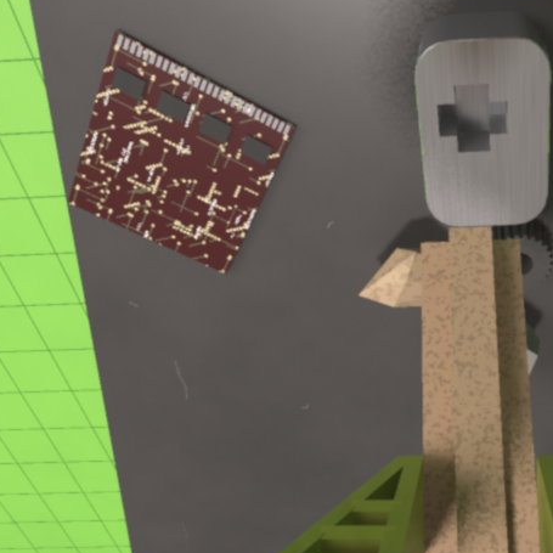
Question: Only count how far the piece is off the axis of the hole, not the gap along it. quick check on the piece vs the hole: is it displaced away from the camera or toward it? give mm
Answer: toward the camera, 8 mm

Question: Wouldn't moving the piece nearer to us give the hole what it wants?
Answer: No

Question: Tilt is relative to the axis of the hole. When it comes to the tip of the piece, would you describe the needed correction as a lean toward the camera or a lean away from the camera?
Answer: Away

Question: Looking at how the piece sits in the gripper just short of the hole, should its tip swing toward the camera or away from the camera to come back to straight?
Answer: Its tip should swing 32° away from the camera.

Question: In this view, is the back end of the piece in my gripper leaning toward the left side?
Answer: No

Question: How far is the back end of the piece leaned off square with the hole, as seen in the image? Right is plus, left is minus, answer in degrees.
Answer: 2°
